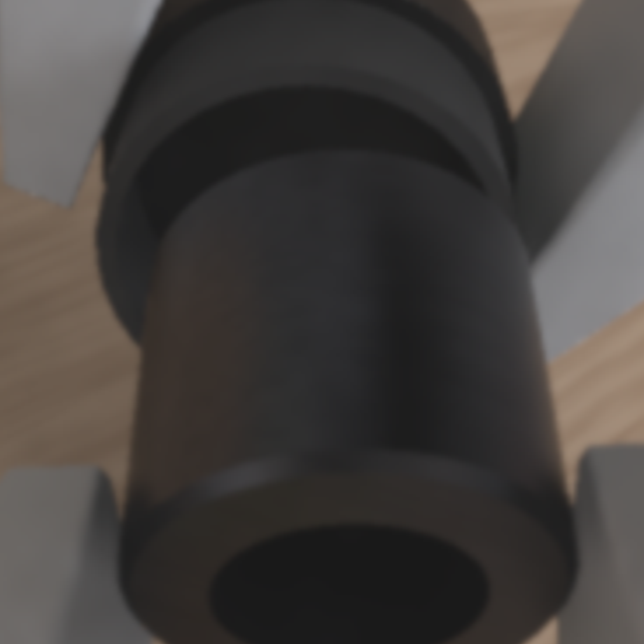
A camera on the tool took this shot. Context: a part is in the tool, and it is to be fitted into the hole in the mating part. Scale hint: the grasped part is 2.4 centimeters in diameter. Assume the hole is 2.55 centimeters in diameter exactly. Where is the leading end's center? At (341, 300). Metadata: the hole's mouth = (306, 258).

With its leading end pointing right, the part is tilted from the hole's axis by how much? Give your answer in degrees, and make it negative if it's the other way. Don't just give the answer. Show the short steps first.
Leading end at (341, 300)
20 mm back along its center line: (348, 575)
If it were straight, that would be at (345, 535)
The difference has a component of 4.5 px right
At about 19.57 px/mm, that's 4.5 / 19.57 = 0.2 mm
Its back end leans asin(0.2 / 20) = 1° that way, so its leading end points left
Final answer: -1
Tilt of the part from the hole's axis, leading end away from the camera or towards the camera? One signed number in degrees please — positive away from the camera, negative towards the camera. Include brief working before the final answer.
If it were straight, the part would be seen about 36° from end-on
It's seen about 45° from end-on
Its back end leans 45 - 36 = 9° away from the camera, so its leading end points towards the camera
Final answer: -9
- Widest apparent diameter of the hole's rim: 382 px
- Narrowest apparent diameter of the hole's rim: 316 px
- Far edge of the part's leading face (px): (338, 419)
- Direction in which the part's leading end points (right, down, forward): [-0.03, -0.79, 0.62]
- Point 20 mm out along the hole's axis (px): (301, 469)
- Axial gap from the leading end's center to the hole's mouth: 4.9 mm
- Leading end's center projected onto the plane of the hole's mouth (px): (340, 257)
